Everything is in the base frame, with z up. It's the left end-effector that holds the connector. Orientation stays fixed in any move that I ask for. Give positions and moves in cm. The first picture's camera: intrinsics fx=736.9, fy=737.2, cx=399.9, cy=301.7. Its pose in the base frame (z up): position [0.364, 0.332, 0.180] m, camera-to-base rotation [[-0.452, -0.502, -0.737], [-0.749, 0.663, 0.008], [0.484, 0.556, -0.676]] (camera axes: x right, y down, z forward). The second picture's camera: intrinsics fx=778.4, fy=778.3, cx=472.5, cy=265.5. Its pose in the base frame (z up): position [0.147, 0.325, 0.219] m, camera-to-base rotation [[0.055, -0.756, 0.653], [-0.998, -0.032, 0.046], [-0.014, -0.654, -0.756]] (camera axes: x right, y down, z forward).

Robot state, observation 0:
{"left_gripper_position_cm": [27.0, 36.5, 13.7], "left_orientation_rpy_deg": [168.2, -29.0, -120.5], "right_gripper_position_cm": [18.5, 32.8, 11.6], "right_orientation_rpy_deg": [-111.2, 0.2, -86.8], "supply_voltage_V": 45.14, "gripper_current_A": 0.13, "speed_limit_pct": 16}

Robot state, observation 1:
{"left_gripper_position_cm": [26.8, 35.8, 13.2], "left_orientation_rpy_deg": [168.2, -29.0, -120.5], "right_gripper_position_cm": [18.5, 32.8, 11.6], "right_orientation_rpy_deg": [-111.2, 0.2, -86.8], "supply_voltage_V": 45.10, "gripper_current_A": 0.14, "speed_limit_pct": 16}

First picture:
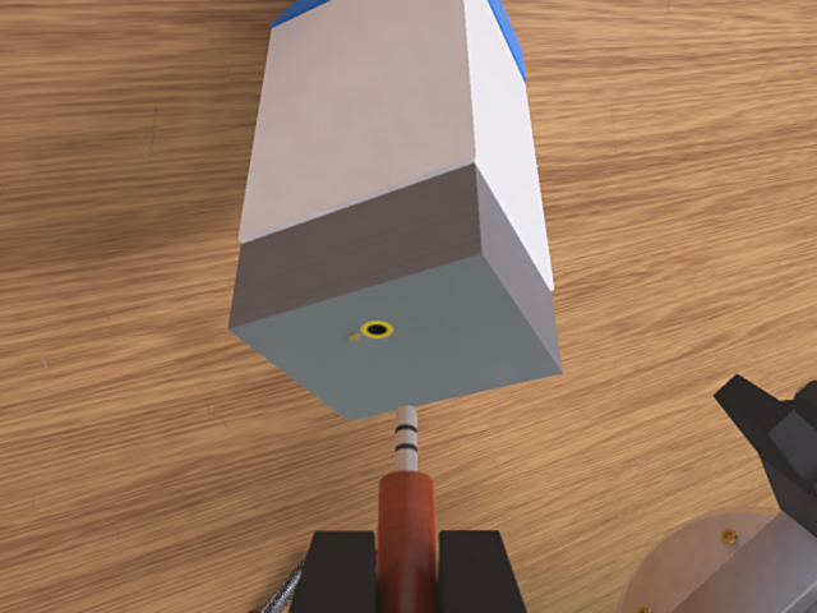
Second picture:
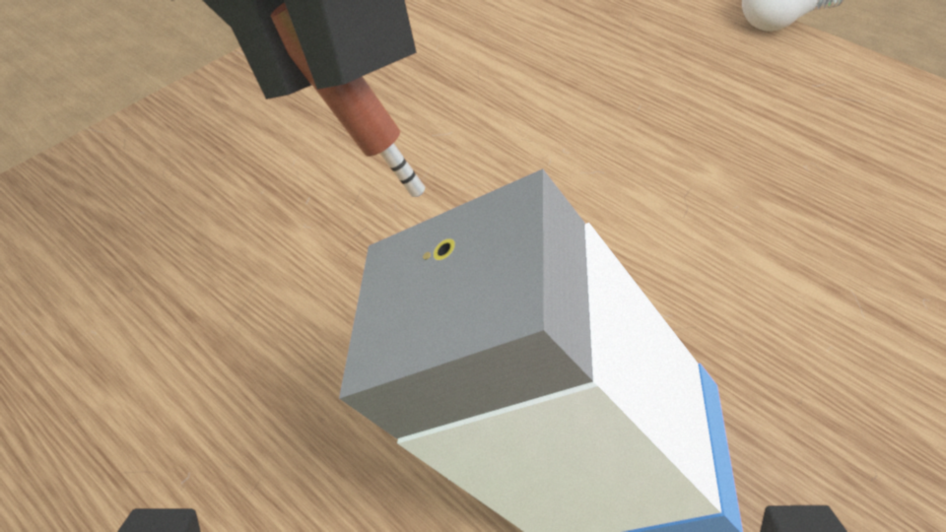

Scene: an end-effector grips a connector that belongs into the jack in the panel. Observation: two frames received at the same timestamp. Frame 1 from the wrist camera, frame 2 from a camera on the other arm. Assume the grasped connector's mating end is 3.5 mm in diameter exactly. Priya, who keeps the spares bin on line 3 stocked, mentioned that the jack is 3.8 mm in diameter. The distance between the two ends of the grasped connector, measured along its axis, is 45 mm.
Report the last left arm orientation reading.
[168.2, -29.0, -120.5]
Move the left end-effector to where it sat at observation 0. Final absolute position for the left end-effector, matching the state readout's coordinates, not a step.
[27.0, 36.5, 13.7]
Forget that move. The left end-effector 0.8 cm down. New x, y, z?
[26.8, 35.8, 12.4]
